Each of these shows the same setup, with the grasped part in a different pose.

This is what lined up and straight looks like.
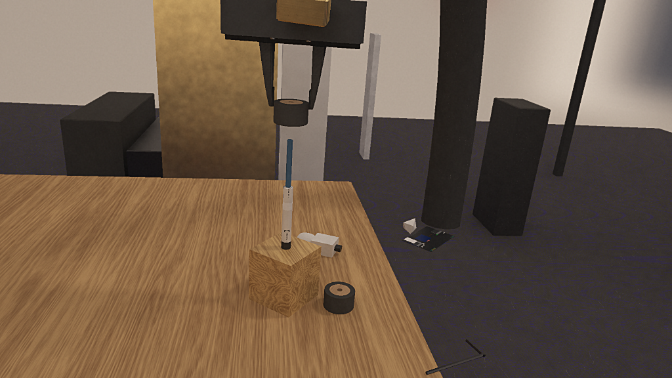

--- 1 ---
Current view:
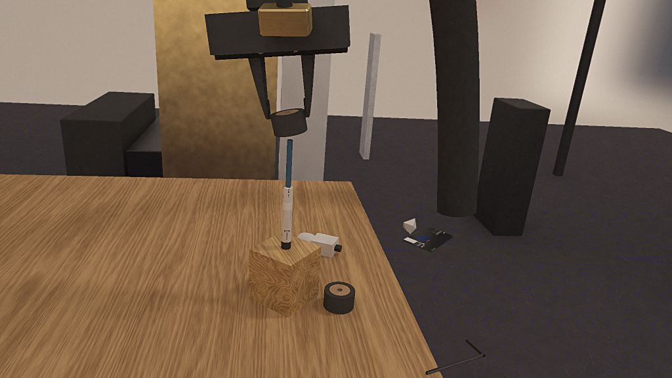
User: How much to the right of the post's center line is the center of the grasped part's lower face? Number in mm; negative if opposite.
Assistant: 1
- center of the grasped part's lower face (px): (291, 132)
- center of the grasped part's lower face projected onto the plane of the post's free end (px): (290, 138)
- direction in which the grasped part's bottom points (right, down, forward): [0.15, 0.93, 0.34]
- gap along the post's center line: 7 mm

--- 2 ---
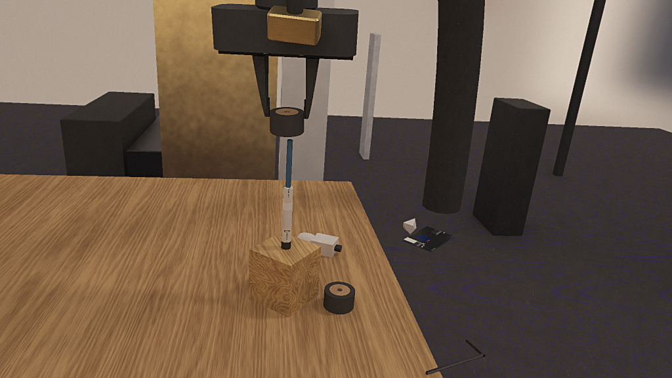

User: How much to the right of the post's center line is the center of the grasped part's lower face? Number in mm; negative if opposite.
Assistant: -3
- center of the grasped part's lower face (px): (287, 131)
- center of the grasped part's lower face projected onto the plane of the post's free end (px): (286, 138)
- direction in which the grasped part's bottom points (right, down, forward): [-0.04, 0.90, 0.43]
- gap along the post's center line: 8 mm

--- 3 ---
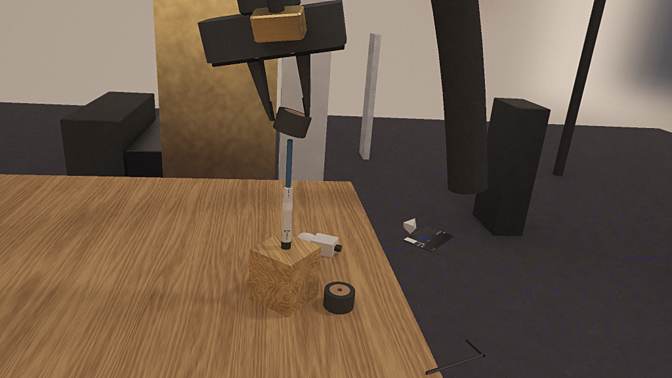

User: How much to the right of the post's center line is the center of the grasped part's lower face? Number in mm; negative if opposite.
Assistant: -1
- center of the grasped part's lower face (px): (288, 132)
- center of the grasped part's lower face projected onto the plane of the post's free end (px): (288, 139)
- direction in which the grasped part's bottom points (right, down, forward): [-0.33, 0.91, 0.26]
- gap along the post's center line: 8 mm
